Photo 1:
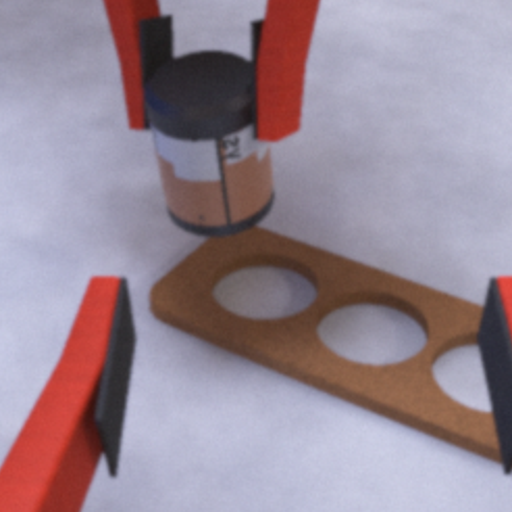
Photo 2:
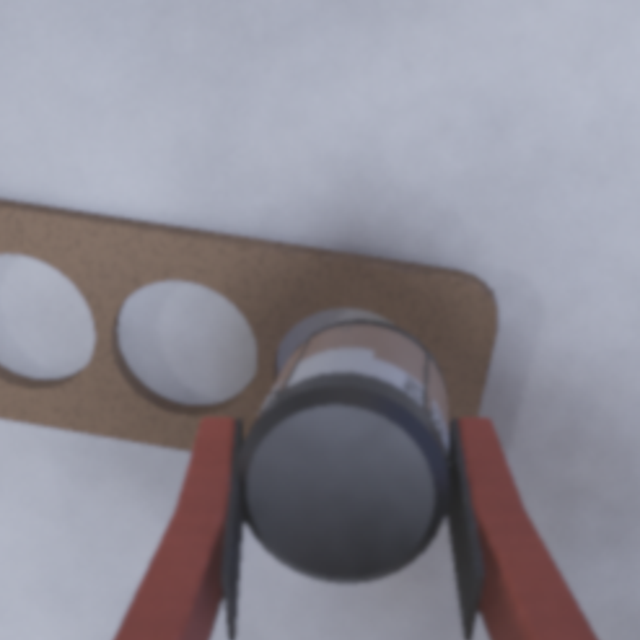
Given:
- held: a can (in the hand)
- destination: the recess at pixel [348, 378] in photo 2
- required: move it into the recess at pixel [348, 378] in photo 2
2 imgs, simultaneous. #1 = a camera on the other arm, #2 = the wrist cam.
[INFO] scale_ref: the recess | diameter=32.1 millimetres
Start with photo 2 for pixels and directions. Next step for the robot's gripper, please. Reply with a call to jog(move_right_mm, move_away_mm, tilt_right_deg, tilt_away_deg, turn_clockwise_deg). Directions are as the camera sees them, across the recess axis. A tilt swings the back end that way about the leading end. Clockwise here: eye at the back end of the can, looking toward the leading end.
jog(-3.5, 15.9, 1, 11, 0)
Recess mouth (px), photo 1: (265, 284)
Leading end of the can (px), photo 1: (221, 205)
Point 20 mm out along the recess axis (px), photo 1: (265, 228)
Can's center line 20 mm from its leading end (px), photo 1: (212, 145)
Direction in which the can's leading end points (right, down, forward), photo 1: [0.07, 0.72, 0.69]
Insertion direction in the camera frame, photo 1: [-0.02, 0.82, 0.57]
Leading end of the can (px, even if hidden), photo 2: (363, 397)
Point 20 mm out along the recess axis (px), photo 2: (336, 427)
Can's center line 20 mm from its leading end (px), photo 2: (352, 439)
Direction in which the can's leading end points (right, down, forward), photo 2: [0.13, -0.30, 0.95]
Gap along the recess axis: 3.45 cm
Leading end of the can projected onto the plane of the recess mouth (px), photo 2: (379, 314)
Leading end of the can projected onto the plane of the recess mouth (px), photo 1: (223, 307)
